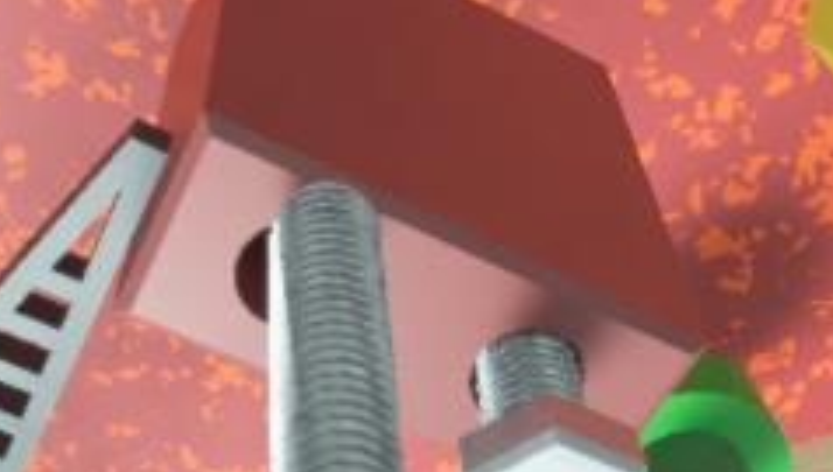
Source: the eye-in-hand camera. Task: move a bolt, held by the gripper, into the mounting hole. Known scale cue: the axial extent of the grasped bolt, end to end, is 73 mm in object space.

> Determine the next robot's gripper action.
Swing the bolt's rear end 2° toward the viewer, pivoting on its tip. Move the bolt 3 mm to the left and 7 mm away from the viewer. Then slide it straight in.
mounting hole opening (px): (293, 277)
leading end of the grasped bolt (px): (325, 229)
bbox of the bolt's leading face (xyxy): [273, 180, 378, 275]
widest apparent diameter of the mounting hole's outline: 120 px
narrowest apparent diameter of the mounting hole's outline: 108 px
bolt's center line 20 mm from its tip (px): (330, 328)
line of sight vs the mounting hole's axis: 28°
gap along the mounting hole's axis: 2 mm
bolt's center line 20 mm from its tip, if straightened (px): (324, 320)
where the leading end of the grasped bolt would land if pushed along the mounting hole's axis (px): (325, 222)
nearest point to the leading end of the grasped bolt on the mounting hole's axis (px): (293, 284)
